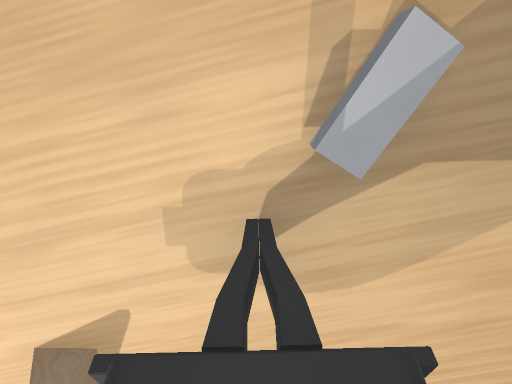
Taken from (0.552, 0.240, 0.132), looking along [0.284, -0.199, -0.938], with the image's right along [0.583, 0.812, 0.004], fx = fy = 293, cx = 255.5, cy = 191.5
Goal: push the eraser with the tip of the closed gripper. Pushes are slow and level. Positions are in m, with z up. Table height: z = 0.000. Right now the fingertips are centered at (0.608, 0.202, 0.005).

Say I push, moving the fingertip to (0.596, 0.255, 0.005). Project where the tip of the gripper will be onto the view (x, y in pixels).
(340, 150)

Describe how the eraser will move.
It slides along with almost no turn.

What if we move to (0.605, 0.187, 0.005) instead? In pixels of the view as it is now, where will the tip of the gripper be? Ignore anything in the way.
(231, 242)
